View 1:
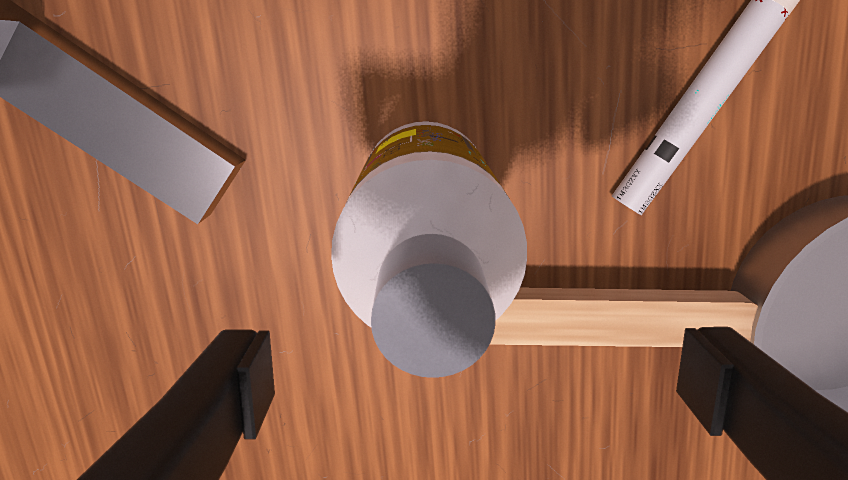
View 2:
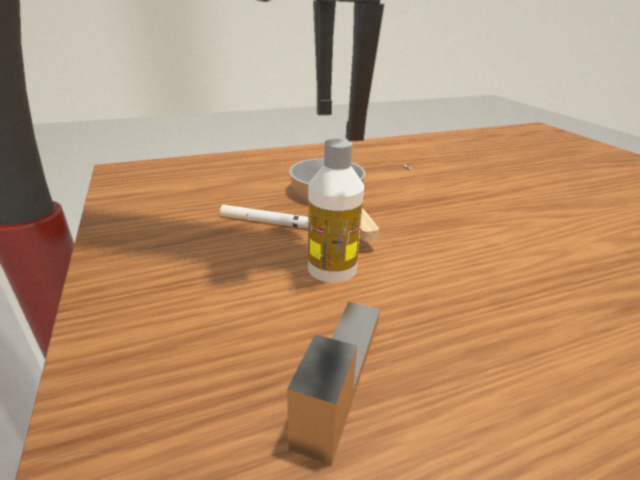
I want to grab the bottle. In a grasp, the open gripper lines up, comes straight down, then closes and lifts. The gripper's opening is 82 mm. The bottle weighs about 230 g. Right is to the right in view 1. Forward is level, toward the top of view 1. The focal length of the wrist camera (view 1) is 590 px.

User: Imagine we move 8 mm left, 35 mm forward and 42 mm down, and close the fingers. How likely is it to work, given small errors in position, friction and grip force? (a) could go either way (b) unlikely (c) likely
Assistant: b
